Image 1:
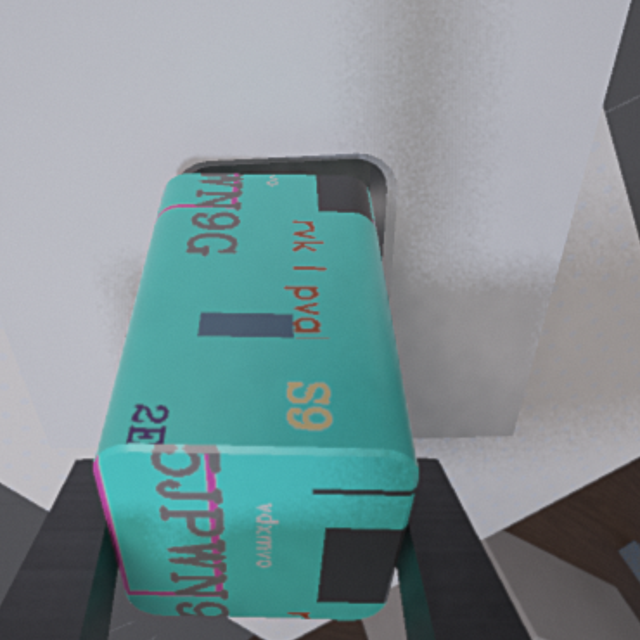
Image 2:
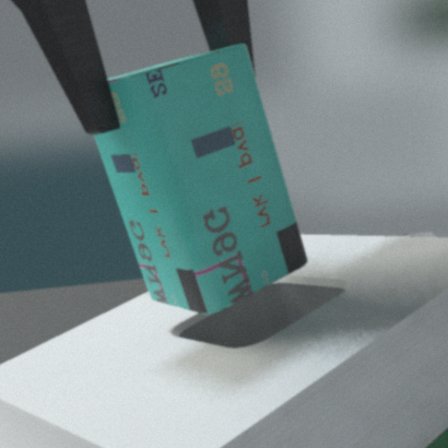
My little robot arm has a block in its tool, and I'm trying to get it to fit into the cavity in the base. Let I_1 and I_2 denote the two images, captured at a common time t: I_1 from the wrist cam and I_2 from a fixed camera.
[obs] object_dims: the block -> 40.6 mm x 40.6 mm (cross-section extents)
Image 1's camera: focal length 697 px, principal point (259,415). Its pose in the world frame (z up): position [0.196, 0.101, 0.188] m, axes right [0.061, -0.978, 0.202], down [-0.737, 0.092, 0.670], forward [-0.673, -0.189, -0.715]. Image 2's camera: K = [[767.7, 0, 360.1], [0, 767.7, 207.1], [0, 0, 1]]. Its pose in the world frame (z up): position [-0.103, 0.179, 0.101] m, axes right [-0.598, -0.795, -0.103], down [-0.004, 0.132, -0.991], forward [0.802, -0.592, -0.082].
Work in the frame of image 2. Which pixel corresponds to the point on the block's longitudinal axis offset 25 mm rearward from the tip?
(206,208)
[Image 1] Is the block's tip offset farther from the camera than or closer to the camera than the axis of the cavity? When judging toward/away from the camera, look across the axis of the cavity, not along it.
closer
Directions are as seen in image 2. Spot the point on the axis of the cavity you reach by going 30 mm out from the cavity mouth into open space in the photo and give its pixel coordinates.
(232,221)
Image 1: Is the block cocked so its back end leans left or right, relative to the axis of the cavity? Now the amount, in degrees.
0 degrees
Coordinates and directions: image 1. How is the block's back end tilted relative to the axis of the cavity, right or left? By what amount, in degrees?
0 degrees
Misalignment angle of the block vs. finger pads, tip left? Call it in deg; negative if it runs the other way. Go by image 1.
-2
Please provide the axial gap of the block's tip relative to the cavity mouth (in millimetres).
10.9
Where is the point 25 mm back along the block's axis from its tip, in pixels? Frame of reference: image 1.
(263,339)
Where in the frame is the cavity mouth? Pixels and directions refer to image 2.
(260,307)
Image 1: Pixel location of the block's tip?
(265,264)
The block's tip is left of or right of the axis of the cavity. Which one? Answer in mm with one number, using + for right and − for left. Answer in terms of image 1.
-4.5
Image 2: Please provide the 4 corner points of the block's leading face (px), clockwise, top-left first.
(149,299), (245,252), (312,262), (209,316)
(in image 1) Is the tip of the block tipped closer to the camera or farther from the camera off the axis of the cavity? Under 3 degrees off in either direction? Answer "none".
none
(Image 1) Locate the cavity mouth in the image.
(286,260)
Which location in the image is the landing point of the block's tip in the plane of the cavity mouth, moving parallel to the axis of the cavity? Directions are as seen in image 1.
(266,237)
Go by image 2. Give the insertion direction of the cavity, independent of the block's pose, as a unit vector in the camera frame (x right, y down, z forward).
[0.26, 0.94, 0.23]
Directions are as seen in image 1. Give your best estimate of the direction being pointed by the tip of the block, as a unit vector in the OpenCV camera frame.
[0.03, -0.71, 0.70]
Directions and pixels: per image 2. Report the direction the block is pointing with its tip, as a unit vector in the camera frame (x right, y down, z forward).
[0.25, 0.94, 0.25]
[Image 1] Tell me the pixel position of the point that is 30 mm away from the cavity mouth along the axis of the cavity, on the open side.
(287,341)
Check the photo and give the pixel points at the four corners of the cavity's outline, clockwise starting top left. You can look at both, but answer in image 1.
(176,171), (390,161), (378,333), (201,340)
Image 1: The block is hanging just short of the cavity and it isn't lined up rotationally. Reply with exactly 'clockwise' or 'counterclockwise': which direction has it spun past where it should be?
clockwise
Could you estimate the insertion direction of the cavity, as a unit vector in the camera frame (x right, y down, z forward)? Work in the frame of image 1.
[0.02, -0.69, 0.72]
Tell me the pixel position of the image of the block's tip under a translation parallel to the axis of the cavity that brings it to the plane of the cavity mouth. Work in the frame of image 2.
(239,311)
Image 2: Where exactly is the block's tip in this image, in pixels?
(229,281)
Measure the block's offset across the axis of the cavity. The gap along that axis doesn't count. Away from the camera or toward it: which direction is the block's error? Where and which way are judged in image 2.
Away from the camera.
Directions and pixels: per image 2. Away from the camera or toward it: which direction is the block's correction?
Toward the camera.
